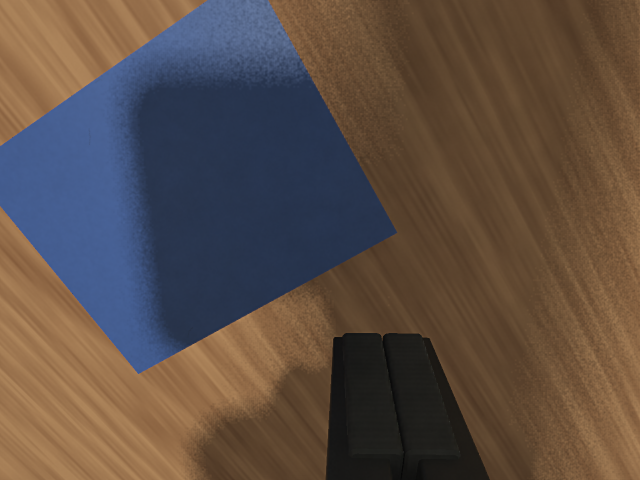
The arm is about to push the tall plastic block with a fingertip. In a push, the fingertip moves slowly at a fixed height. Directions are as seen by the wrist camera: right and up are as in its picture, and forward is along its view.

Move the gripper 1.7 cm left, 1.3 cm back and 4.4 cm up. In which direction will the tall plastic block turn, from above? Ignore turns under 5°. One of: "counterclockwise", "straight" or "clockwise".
counterclockwise

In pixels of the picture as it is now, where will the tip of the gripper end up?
(301, 154)

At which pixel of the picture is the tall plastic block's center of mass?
(236, 170)
